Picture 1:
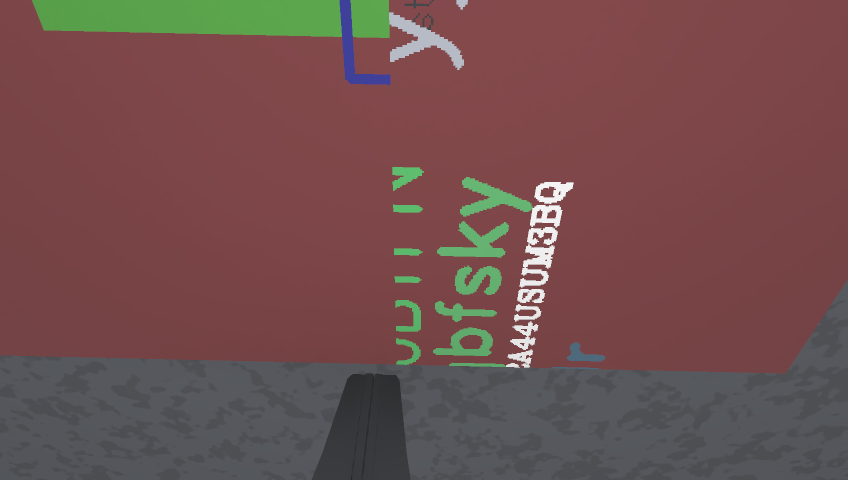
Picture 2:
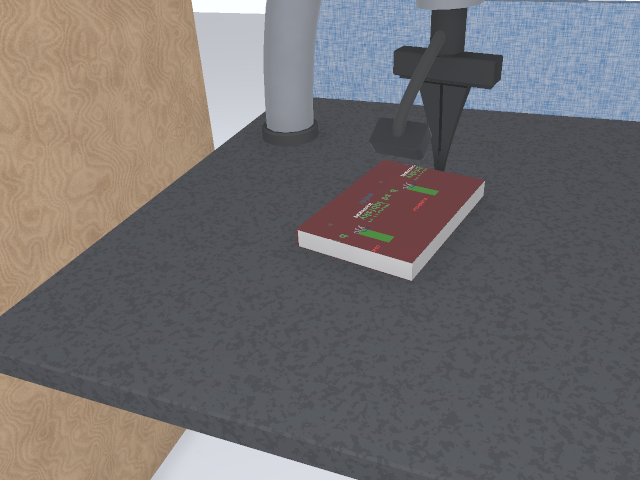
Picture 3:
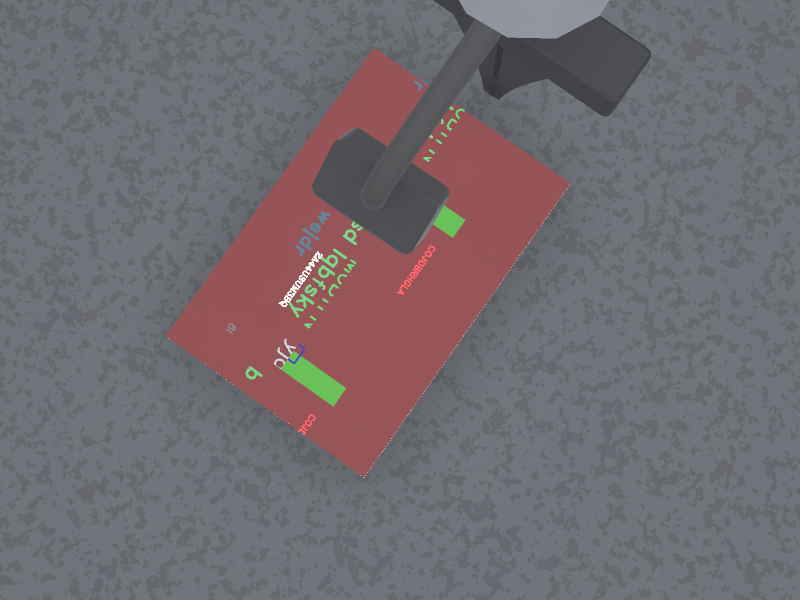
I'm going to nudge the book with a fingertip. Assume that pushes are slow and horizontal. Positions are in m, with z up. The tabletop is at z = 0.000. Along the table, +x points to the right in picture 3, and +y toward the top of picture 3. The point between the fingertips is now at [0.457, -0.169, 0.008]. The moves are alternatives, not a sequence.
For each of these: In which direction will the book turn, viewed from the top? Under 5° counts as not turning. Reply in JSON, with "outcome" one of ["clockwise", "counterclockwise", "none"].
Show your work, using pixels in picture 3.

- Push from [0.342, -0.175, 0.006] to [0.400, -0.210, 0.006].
Center of mass: [369, 261]
Path: [302, 100] to [397, 159]
Looking along the push, its line passes 0.062 m left of the center of mass.
Pushing on the left turns it clockwise.
Answer: {"outcome": "clockwise"}

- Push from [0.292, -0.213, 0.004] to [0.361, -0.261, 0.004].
Center of mass: [369, 261]
Path: [219, 163] to [333, 243]
Looking along the push, its line passes 0.003 m right of the center of mass.
That leaves almost no lever to turn it.
Answer: {"outcome": "none"}
